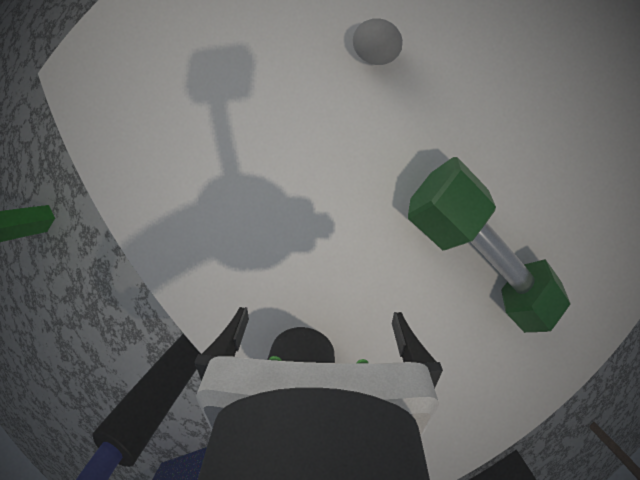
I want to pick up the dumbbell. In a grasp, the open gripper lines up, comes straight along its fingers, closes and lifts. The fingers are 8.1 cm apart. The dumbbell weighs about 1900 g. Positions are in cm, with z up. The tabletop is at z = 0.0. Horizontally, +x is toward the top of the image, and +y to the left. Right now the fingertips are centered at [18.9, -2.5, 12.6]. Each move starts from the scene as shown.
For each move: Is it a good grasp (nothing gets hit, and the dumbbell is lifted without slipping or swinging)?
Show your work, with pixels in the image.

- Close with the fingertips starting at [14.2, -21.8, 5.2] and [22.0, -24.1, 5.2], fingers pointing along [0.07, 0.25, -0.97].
Open fingertips: [518, 318] and [547, 240]
Their height above the table: 5.2 cm
Way in: clear.
The fingers overlap it by 1.2 cm from their tips.
They only catch its edge, so the first finger pushes it aside.
Answer: No

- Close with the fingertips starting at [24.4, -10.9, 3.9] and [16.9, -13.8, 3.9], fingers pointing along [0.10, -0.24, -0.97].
Open fingertips: [422, 207] and [447, 293]
Their height above the table: 3.9 cm
Way in: a finger hits the dumbbell at [428, 208].
Answer: No
